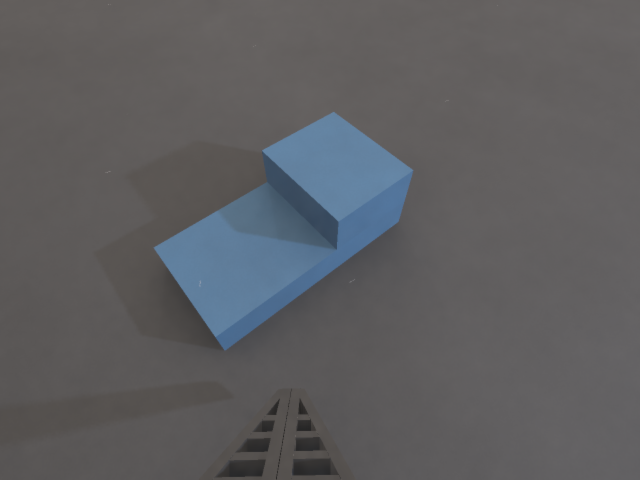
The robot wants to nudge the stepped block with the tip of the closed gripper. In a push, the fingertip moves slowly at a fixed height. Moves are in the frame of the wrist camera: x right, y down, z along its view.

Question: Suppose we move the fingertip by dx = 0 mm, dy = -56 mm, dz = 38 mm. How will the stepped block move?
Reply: It slides, and turns clockwise by about 15° (seen from above).

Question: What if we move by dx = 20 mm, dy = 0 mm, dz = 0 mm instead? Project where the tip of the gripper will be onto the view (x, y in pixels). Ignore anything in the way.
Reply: (345, 396)

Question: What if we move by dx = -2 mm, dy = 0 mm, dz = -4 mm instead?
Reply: (285, 401)
